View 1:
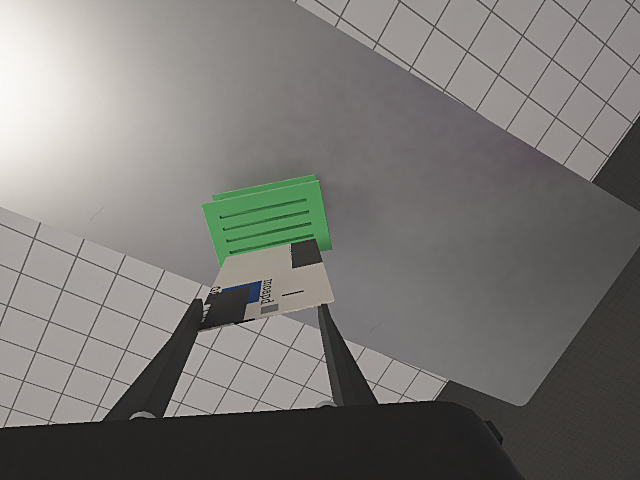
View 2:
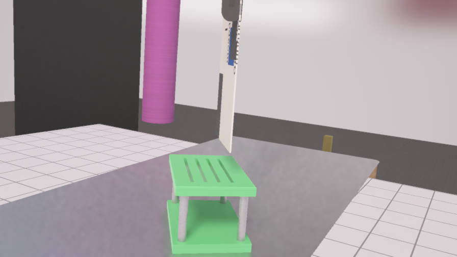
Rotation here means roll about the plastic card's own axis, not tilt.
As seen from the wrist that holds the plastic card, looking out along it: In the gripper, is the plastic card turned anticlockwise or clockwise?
Anticlockwise

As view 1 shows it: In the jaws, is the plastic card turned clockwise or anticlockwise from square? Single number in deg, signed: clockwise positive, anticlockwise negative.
-12

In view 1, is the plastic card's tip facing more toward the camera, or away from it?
Away
